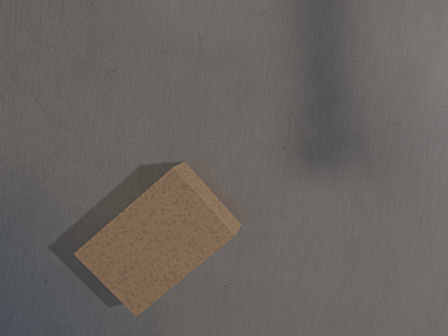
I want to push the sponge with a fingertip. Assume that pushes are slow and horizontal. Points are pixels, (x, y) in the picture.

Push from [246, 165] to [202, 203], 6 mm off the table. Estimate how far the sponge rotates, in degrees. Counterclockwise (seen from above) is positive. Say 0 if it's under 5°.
0
